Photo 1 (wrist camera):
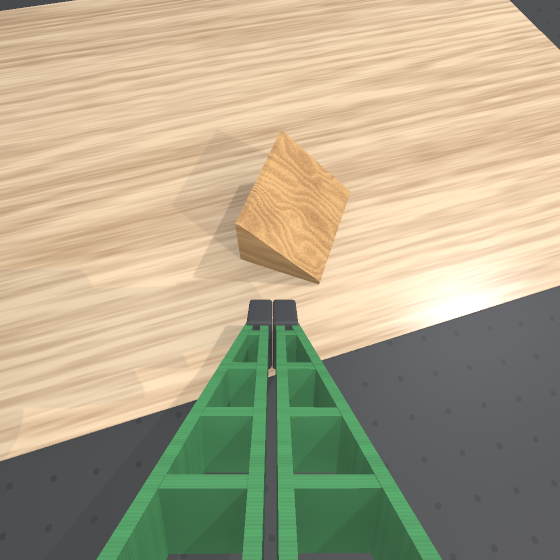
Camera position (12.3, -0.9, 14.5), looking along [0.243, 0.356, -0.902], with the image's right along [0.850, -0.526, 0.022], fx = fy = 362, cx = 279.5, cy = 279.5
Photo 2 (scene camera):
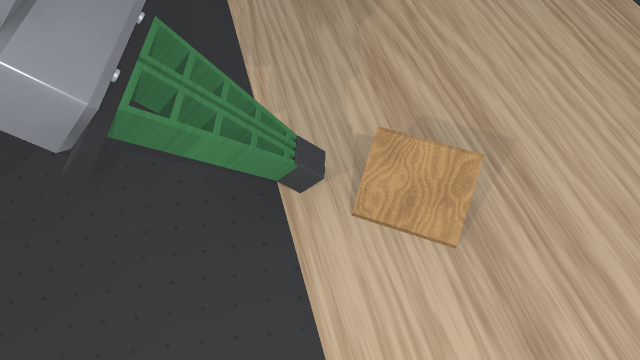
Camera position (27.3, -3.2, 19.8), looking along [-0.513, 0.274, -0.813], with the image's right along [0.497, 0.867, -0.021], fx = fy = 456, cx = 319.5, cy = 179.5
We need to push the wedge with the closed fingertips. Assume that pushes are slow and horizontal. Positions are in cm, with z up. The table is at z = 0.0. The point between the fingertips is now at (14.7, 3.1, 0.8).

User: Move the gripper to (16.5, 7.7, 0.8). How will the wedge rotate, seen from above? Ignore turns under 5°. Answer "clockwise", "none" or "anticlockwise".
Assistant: clockwise

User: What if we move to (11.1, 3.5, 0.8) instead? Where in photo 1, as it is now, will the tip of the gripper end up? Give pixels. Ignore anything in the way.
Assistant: (184, 360)
